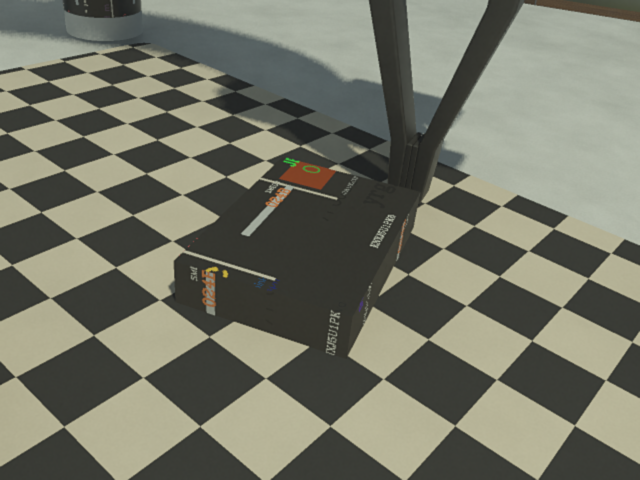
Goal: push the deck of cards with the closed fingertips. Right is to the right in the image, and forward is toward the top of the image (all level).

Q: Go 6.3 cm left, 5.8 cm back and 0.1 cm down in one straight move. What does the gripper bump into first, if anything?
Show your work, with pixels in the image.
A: Path of the gripper's tip: (408, 191) to (249, 262)
Height above the table: 0.4 cm to 0.4 cm
After 1.5 cm, a finger hits the deck of cards at (401, 187).
Answer: The deck of cards
